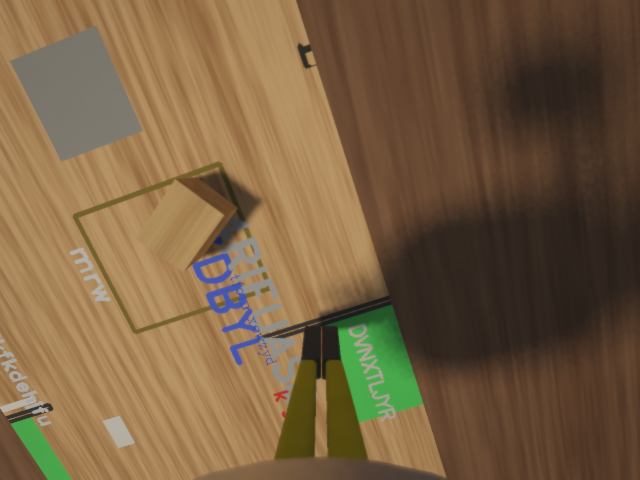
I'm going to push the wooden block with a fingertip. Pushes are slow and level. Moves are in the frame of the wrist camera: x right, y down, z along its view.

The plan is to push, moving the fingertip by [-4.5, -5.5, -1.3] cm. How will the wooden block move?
It slides, and turns counterclockwise by about 35° (seen from above).
